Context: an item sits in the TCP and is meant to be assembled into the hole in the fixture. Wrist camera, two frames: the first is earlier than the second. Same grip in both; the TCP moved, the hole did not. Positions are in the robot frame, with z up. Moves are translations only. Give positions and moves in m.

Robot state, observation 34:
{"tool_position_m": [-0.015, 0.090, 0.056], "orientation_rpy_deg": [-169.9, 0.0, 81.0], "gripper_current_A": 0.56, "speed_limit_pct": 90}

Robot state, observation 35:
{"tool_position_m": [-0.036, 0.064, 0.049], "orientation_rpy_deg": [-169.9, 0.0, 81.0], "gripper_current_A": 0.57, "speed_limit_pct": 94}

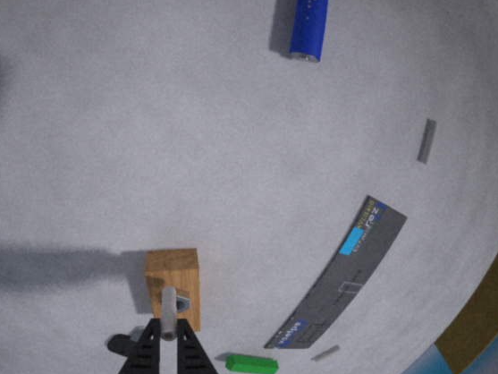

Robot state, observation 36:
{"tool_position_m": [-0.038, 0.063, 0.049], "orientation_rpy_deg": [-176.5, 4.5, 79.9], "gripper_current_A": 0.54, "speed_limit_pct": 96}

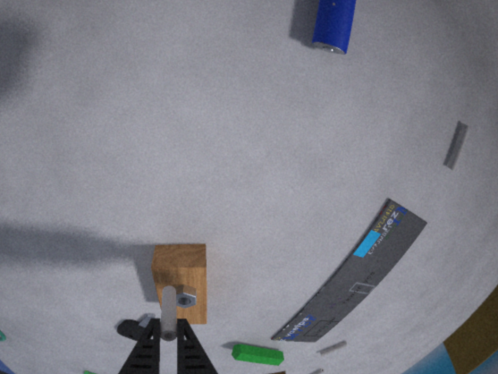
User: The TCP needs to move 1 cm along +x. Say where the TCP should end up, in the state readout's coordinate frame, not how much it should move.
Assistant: [-0.028, 0.063, 0.049]
